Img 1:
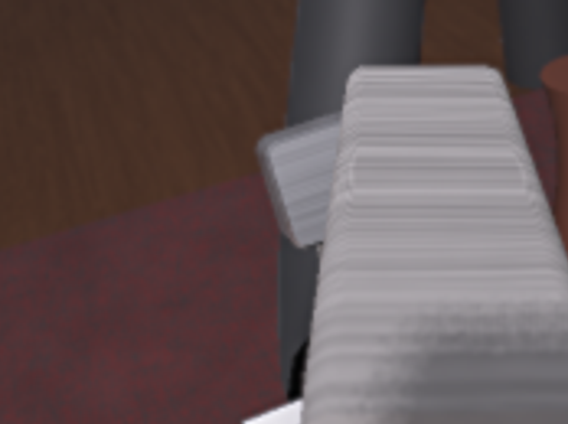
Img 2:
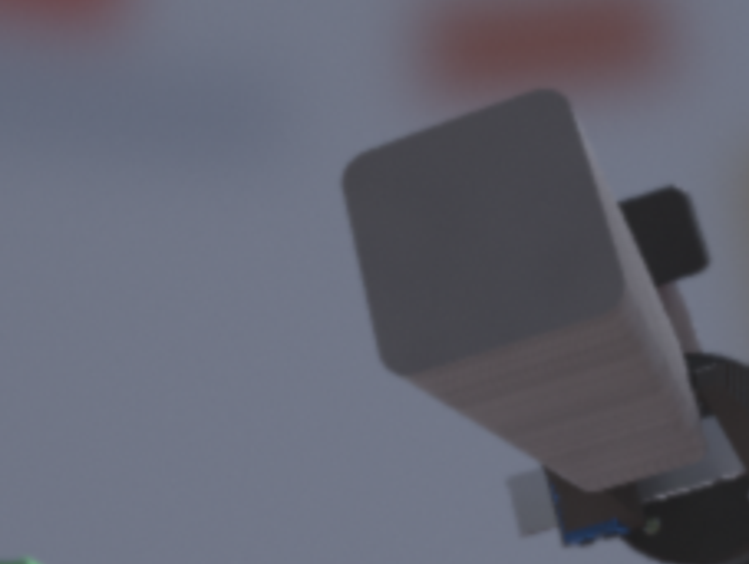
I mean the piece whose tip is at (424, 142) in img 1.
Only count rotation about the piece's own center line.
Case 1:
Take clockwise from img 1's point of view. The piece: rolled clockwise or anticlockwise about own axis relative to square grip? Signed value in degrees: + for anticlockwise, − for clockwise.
0
